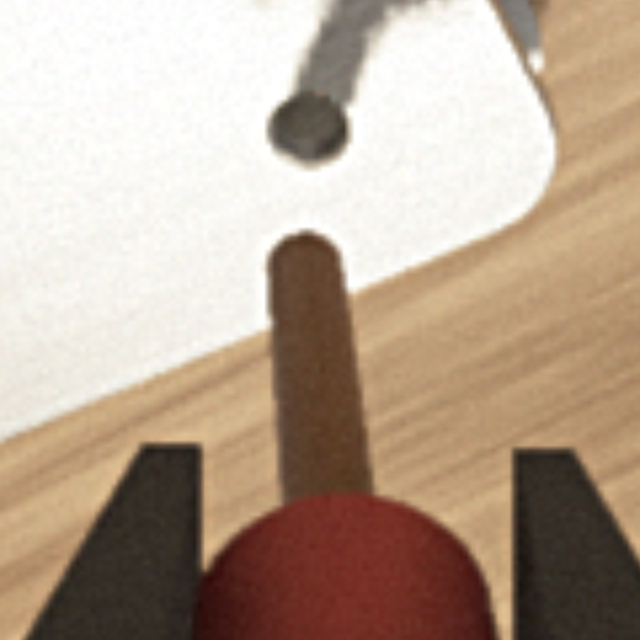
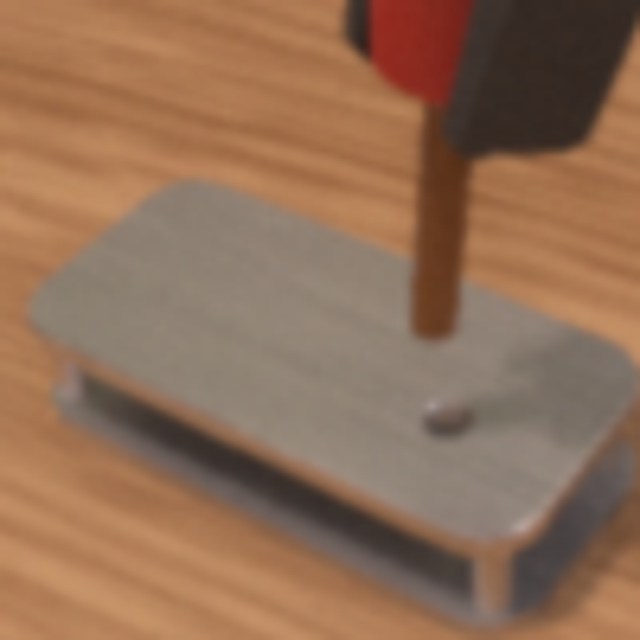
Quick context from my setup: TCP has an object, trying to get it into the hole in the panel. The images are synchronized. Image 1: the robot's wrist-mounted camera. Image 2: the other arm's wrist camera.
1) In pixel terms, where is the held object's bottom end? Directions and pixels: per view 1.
(304, 266)
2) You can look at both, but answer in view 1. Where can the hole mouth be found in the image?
(308, 131)
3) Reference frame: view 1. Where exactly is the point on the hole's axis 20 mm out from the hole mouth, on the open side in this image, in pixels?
(302, 271)
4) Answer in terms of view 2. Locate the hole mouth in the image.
(447, 419)
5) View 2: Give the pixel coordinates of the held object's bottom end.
(433, 324)
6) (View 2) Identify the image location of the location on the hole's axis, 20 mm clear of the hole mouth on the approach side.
(441, 304)
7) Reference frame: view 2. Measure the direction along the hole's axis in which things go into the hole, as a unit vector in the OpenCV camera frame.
[0.01, 0.65, 0.76]
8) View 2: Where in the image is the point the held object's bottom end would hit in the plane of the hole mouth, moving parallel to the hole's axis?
(438, 423)
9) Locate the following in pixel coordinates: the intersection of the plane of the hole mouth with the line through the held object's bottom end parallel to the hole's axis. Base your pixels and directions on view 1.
(310, 144)
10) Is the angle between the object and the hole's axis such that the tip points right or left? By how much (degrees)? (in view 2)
Left, 6°
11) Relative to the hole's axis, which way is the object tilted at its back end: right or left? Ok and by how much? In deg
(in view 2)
Right, 6°
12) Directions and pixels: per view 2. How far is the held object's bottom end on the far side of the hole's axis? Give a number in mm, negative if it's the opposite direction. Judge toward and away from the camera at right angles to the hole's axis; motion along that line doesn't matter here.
-0.7
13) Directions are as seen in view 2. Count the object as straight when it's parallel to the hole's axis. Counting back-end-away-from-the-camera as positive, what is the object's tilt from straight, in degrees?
-2 degrees
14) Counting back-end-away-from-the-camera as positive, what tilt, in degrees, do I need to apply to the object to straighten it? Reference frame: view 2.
2 degrees
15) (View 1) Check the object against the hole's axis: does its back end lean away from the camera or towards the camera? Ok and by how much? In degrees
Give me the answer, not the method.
Towards, 4°
